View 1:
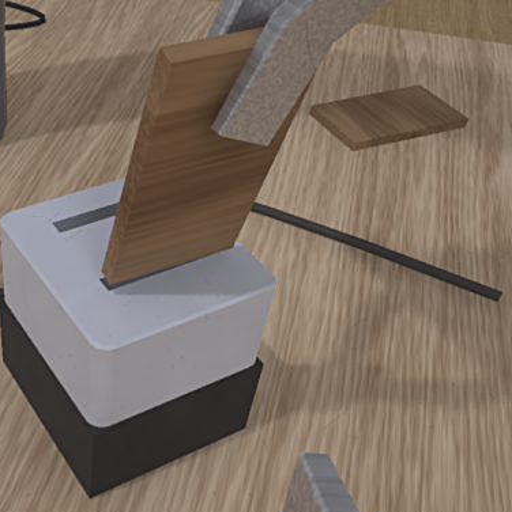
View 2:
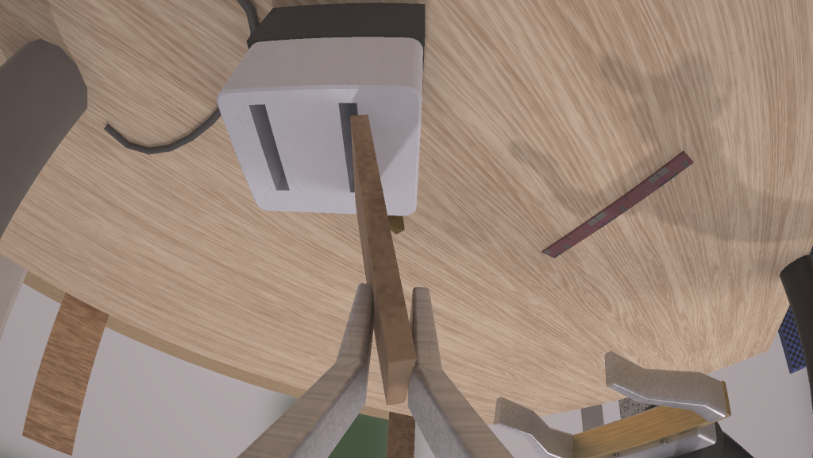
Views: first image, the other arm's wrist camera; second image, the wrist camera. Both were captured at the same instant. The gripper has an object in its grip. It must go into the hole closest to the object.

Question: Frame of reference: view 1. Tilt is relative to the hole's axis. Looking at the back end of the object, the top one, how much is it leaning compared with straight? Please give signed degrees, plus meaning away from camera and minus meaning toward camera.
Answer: -10°
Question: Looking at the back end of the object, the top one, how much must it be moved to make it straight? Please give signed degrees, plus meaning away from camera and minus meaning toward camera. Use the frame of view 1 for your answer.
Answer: +10°
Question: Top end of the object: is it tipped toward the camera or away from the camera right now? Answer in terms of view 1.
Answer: toward
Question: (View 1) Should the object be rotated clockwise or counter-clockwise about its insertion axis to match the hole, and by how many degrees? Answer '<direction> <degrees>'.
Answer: counter-clockwise 2
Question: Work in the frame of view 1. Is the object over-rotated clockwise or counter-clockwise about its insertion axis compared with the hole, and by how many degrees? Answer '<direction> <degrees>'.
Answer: clockwise 2
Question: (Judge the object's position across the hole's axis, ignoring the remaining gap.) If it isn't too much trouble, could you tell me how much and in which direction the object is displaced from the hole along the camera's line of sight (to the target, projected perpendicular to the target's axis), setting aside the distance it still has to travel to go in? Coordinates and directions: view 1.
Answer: 3 mm toward the camera
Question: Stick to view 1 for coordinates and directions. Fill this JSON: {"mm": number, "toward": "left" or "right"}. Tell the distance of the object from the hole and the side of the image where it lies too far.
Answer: {"mm": 1, "toward": "right"}
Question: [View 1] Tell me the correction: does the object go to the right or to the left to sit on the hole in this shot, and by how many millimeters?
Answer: To the left, 1 millimeter
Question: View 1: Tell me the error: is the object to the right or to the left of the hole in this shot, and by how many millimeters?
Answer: To the right, 1 millimeter
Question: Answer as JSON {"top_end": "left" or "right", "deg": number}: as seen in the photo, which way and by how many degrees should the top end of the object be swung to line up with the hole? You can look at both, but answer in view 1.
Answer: {"top_end": "left", "deg": 8}
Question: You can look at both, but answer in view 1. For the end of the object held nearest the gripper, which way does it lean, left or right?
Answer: right
